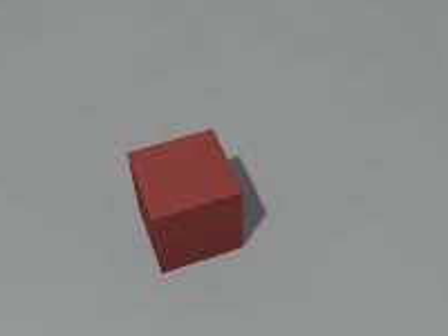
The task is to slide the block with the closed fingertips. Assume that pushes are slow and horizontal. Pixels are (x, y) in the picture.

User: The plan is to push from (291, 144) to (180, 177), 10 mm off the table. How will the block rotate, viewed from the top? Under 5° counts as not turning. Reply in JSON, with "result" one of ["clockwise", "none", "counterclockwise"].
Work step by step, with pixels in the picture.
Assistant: In the picture, it goes mostly left.
The center of mass is at (187, 201). Projected to the push's height, it's at (188, 208).
The push's line passes above the center of mass.
Pushing left, above the center of mass, turns it counterclockwise.
Answer: {"result": "counterclockwise"}
